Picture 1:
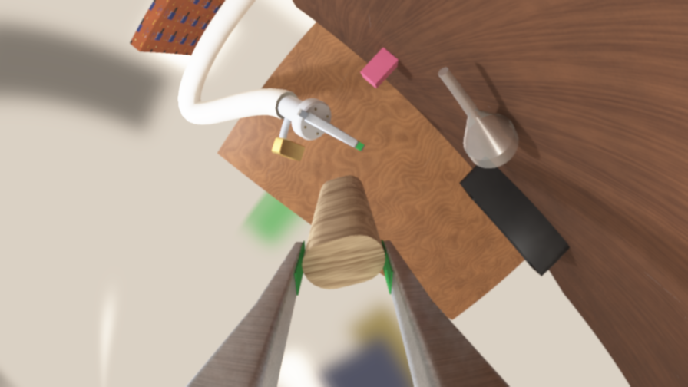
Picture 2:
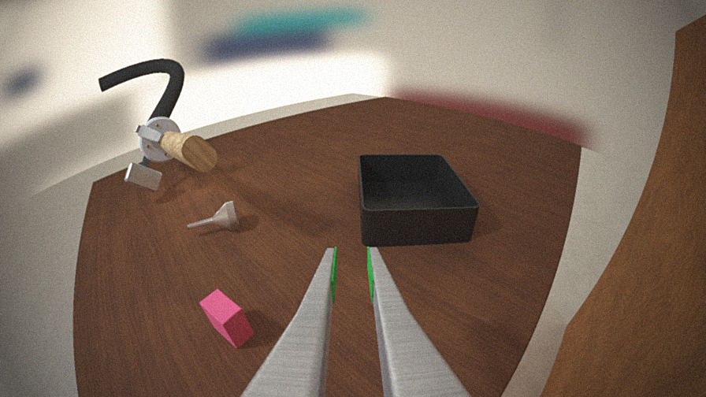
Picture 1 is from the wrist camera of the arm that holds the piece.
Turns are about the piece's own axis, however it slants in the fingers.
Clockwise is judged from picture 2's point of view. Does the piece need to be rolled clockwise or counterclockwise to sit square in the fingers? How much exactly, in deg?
counterclockwise, 15 degrees

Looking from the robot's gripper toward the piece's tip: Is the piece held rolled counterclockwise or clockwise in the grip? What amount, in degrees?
counterclockwise, 15 degrees

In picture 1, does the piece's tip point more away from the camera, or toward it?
away
